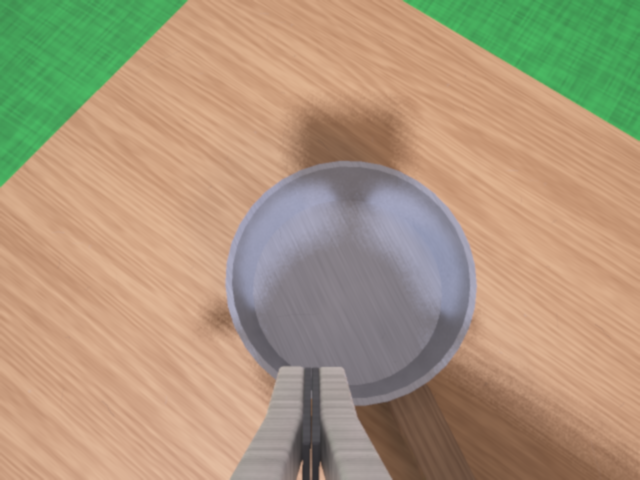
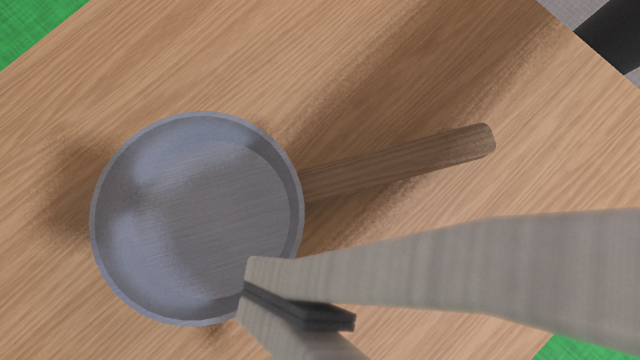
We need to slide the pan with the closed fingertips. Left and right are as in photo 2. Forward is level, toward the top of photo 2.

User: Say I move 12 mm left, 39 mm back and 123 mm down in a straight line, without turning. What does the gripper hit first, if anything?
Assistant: Nothing
